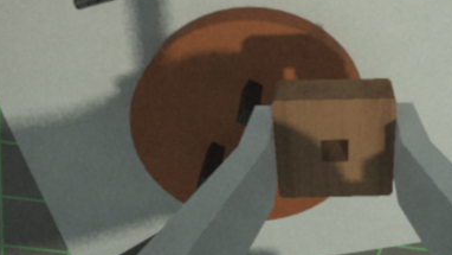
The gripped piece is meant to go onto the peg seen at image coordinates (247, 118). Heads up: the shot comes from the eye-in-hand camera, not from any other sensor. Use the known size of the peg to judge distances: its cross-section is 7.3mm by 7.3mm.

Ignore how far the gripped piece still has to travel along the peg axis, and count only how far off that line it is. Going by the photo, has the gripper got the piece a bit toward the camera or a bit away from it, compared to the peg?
A bit toward the camera, 22.2 mm.
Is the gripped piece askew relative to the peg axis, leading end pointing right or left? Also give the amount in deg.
right, 3°
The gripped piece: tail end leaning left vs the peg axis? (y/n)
yes
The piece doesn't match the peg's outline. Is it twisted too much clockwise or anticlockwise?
anticlockwise
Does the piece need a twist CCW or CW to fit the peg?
It needs a 32° twist CW.
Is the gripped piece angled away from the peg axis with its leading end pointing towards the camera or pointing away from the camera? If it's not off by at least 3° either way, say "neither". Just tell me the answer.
neither
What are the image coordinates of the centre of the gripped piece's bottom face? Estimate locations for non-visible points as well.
(334, 127)
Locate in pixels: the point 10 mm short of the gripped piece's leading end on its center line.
(334, 145)
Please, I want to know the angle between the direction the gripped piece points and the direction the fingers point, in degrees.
0°
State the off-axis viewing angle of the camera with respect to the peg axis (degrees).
33°
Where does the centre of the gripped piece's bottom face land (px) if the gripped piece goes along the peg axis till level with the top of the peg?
(327, 74)
